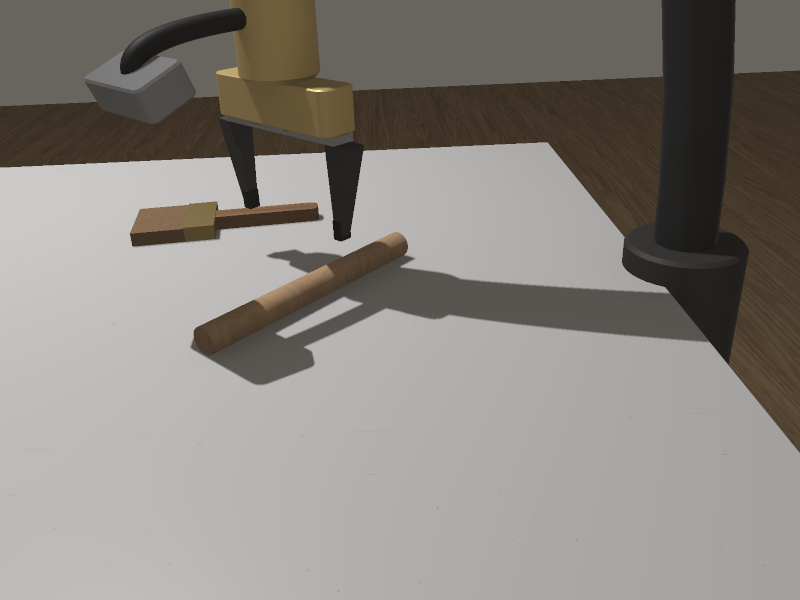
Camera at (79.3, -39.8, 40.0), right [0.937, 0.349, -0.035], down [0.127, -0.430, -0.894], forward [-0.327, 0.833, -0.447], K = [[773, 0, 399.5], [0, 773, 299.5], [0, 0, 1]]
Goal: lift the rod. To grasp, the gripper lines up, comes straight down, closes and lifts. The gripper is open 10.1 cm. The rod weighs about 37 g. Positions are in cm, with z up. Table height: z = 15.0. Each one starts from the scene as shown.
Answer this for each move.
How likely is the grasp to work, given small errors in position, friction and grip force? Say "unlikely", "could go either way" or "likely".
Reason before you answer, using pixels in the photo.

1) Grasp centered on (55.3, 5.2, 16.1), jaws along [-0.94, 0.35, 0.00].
Open fingertips: (272, 269) and (369, 305)
Their height above the table: 1.1 cm
Way in: clear.
The fingers overlap it by 1.0 cm from their tips.
Width at the pads: 1.9 cm
Once gripped, the pads press on it about 5° from head-on.
Weight: about 37 g
Center of mass: (312, 286), 0.3 cm horizontally from the middle of where it's gripped
The pads can hold that.
Answer: likely

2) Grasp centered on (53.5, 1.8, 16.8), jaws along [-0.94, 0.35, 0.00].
Open fingertips: (227, 275) and (323, 314)
Their height above the table: 1.8 cm
Way in: clear.
The fingers overlap it by 0.2 cm from their tips.
They meet a corner or a slope.
That's too steep for friction to hold.
Answer: unlikely

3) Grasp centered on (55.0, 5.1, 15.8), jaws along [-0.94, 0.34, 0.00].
Open fingertips: (267, 272) and (364, 307)
Their height above the table: 0.8 cm
Way in: clear.
The fingers overlap it by 1.2 cm from their tips.
Width at the pads: 1.9 cm
Once gripped, the pads press on it head-on.
Weight: about 37 g
Center of mass: (312, 286), 0.1 cm horizontally from the middle of where it's gripped
The pads can hold that.
Answer: likely

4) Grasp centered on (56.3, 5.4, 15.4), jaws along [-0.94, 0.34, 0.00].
Open fingertips: (285, 277) and (384, 314)
Their height above the table: 0.4 cm
Way in: clear.
The fingers overlap it by 1.6 cm from their tips.
Width at the pads: 1.9 cm
Once gripped, the pads press on it head-on.
Weight: about 37 g
Center of mass: (312, 286), 0.7 cm horizontally from the middle of where it's gripped
The pads can hold that.
Answer: likely

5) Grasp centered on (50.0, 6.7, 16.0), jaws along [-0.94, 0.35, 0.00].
Open fingertips: (223, 255) and (309, 287)
Their height above the table: 1.0 cm
Way in: a finger hits the rod at (304, 277).
Answer: unlikely
